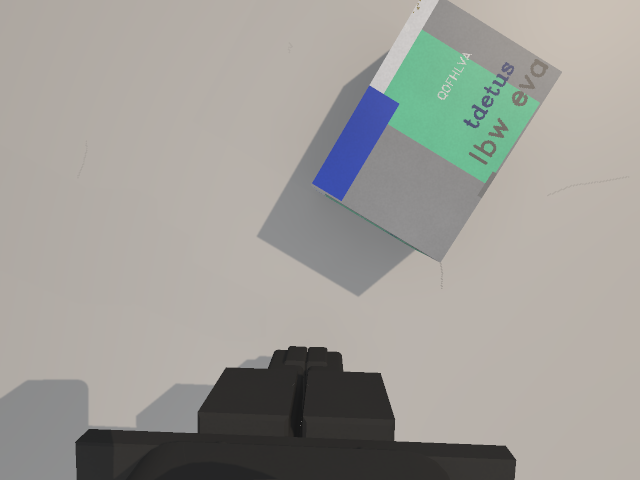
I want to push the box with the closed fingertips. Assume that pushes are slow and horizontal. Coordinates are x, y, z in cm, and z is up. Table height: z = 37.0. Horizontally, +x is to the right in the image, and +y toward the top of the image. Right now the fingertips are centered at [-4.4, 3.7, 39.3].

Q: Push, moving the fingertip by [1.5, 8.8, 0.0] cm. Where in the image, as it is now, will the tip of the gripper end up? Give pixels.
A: [345, 153]

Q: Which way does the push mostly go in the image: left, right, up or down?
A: up

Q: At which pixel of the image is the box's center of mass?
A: [420, 139]

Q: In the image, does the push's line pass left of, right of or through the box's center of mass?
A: Left of it

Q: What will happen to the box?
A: It slides, and turns clockwise by about 25° (seen from above).

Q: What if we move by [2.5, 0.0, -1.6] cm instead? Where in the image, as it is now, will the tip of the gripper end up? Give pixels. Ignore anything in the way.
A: [365, 357]
